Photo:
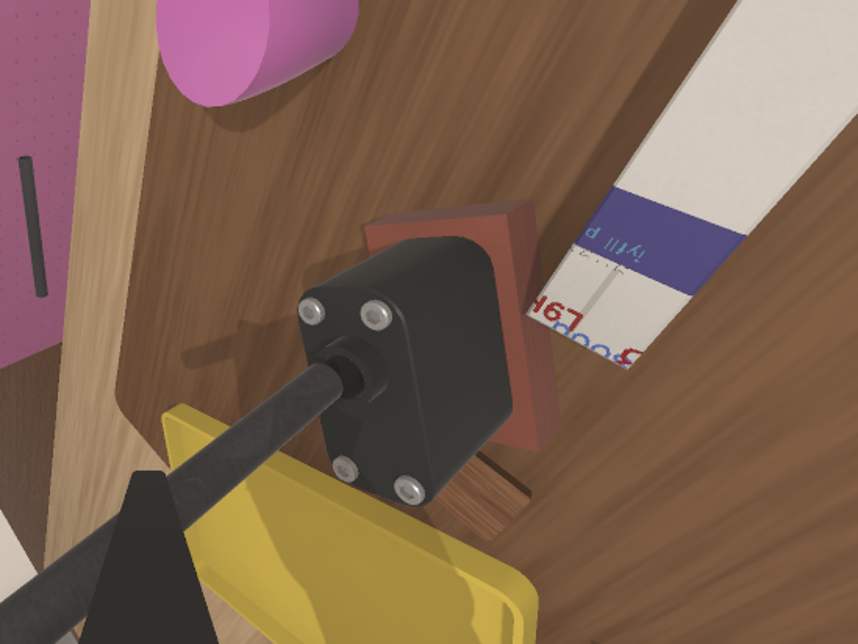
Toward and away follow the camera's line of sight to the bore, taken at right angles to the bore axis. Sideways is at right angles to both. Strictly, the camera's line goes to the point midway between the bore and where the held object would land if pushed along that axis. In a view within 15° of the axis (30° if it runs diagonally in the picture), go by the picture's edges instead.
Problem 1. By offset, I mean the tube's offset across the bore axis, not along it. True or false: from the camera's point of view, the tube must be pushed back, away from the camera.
False
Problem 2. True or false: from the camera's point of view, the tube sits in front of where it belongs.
False
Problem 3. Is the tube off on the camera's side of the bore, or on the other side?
the other side
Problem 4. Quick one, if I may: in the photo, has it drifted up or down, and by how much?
Up, 1.3 mm
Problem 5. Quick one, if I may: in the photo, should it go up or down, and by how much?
Down, 1.3 mm
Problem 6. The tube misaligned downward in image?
No
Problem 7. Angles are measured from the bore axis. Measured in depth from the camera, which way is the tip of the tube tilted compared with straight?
Away from the camera
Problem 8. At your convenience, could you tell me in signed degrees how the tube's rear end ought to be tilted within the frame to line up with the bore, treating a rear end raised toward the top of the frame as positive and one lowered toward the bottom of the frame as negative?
+3°
